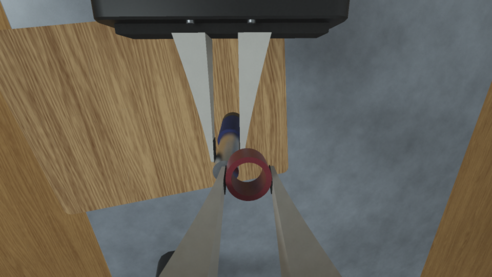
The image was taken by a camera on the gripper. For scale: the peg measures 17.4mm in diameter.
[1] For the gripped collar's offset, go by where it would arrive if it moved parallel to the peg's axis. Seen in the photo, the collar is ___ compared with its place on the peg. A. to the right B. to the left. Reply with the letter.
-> A

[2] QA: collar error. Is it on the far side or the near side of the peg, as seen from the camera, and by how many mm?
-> Near side, 6.5 mm

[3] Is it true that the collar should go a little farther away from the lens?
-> Yes

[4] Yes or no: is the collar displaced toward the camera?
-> Yes

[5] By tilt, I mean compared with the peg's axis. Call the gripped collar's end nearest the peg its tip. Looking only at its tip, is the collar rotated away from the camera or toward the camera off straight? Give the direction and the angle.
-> Away from the camera, 12°

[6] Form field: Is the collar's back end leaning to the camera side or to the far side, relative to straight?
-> The back end leans 12° to the camera side.
